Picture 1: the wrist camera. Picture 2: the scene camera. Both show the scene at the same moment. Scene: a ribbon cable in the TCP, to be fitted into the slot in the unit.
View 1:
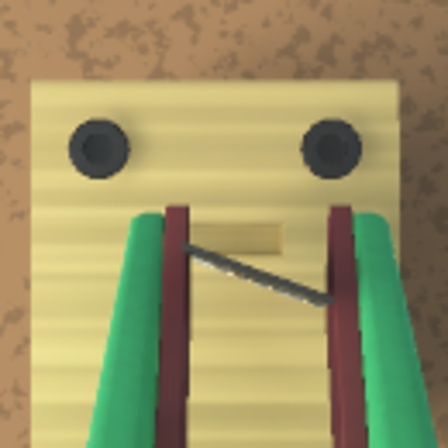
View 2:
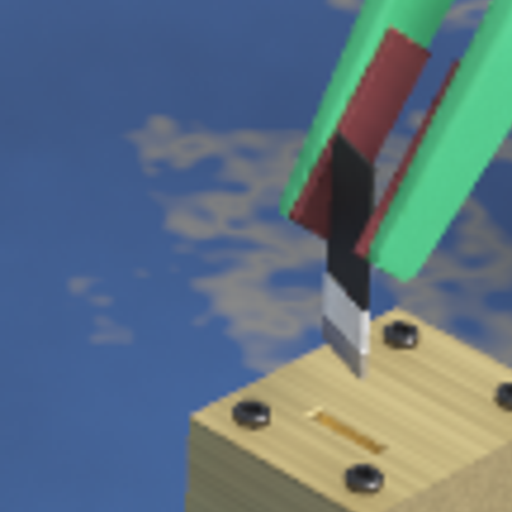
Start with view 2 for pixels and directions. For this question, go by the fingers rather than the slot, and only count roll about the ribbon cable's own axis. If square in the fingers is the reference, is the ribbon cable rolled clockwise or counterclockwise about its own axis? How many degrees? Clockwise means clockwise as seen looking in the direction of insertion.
20° clockwise
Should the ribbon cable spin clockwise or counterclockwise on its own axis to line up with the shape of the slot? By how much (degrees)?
20° counterclockwise
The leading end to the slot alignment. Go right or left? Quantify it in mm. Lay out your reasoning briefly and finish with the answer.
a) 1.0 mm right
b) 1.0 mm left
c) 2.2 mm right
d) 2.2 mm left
Leading end at [344, 359], slot at [347, 430]
Gap along the axis ≈ 7.3 mm
Pushed straight in, it lands at [341, 408]
Its miss has a component of 7.7 px left
Scale that way ≈ 8.07 px/mm
Offset = 7.7 / 8.07 = 1.0 mm
Answer: a
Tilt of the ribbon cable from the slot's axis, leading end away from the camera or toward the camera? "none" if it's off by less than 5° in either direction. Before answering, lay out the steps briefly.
If it were straight, the ribbon cable would be seen about 58° from end-on
It's seen about 56° from end-on
Its back end leans 58 - 56 = 2° toward the camera, so its leading end points away from the camera
Answer: none
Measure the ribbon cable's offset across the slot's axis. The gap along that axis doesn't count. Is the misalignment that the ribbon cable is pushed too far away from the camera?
Yes
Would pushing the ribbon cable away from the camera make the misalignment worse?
Yes
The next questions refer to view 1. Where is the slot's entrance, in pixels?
[212, 239]
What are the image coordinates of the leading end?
[260, 279]
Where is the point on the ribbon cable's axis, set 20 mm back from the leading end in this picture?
[258, 275]
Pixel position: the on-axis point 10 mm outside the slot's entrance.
[210, 238]
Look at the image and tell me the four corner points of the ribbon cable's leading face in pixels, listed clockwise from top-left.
[202, 252], [323, 296], [319, 307], [198, 262]
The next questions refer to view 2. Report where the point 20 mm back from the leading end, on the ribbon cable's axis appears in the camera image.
[350, 223]
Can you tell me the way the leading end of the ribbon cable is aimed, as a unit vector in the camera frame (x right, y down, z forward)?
[0.04, 0.91, 0.41]
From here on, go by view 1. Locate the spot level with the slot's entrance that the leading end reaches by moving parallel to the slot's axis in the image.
[259, 278]
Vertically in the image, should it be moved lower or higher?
Higher
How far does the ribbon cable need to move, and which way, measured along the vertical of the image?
3.1 mm toward the top
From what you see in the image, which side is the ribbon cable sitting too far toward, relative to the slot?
The right
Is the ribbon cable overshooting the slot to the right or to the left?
right
